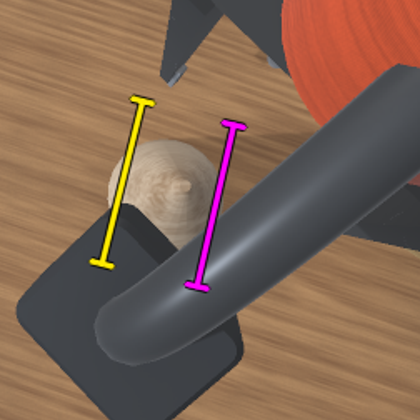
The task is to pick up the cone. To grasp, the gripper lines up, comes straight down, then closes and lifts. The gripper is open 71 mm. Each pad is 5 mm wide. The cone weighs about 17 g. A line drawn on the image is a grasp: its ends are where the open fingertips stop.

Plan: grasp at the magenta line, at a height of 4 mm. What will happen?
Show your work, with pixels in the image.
Open fingertips: (196, 286) and (233, 125)
Way in: clear.
The fingers overlap it by 8 mm from their tips.
They only catch its edge, so the first finger pushes it aside.
Answer: A finger catches its edge, and pushes it aside.
